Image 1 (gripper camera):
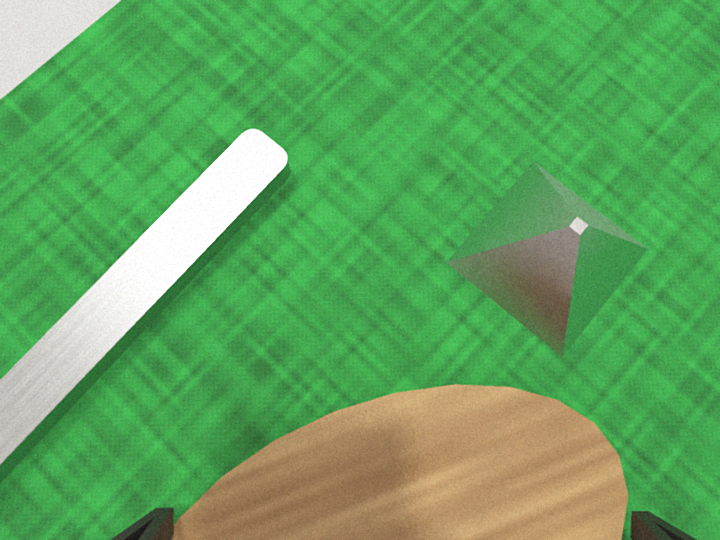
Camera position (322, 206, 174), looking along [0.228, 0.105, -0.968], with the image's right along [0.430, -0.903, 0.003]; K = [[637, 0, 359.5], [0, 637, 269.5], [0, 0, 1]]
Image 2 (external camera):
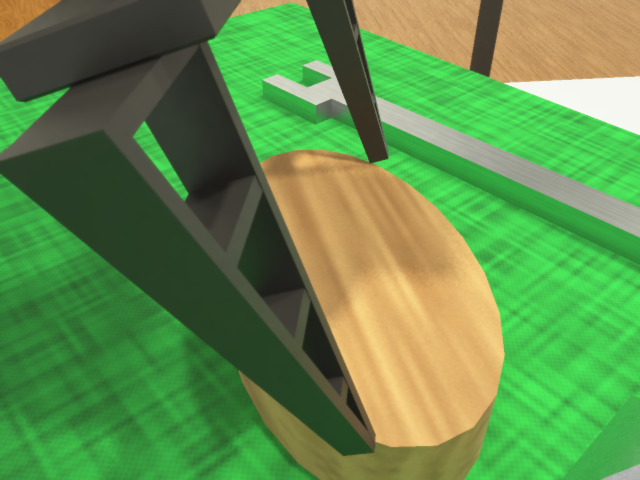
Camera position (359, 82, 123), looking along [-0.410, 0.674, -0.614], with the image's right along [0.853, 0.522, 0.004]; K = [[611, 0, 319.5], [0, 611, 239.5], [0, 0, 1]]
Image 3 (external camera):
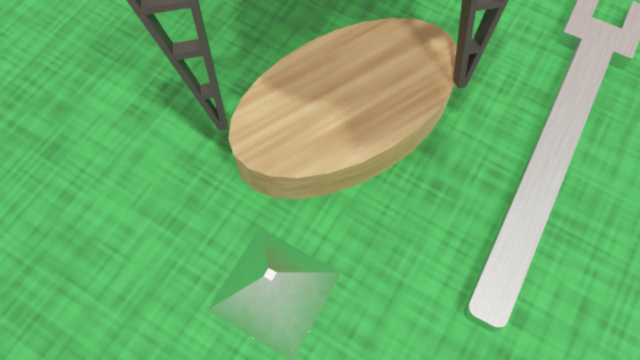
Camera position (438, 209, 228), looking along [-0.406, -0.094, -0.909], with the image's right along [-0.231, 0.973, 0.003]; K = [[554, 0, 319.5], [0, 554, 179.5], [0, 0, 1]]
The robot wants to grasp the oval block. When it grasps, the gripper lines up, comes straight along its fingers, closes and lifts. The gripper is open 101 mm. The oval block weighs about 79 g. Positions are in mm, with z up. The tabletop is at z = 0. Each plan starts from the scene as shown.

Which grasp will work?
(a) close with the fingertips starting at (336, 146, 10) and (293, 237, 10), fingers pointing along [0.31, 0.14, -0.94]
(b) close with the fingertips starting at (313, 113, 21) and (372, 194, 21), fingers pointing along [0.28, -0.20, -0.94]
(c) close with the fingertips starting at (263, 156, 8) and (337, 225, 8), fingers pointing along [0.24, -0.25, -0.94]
(c)
